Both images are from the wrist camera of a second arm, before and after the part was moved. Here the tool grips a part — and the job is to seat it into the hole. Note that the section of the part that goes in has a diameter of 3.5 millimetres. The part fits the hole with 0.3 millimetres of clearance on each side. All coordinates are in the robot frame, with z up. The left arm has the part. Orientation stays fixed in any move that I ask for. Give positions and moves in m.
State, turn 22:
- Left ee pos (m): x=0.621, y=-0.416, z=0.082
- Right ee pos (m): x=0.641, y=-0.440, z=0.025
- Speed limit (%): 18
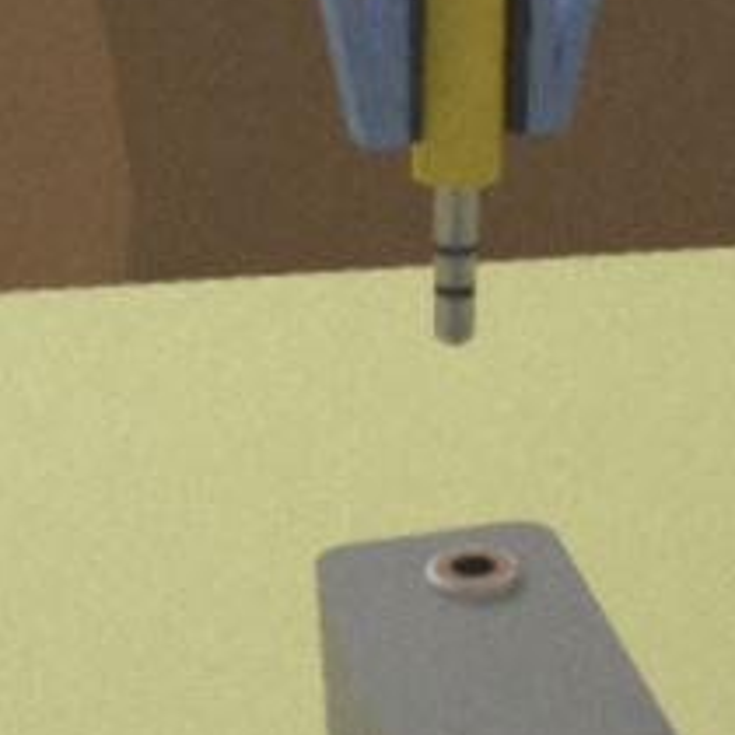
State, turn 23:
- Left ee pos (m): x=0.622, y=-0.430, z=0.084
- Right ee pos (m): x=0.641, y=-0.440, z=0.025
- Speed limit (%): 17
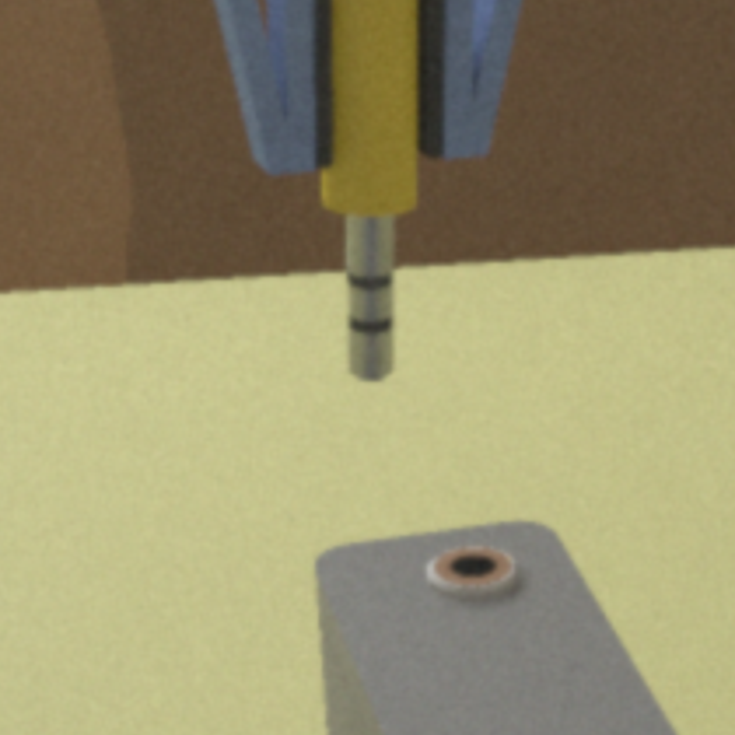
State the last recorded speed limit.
17%
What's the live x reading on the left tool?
0.622 m
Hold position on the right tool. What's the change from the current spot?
x=0.000, y=0.000, z=0.000
